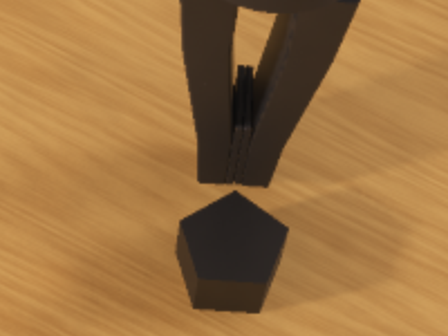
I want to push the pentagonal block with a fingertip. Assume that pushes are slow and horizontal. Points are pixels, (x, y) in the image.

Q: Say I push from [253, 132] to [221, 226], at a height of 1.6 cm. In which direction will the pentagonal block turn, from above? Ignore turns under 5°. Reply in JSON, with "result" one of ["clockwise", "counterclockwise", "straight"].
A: {"result": "counterclockwise"}
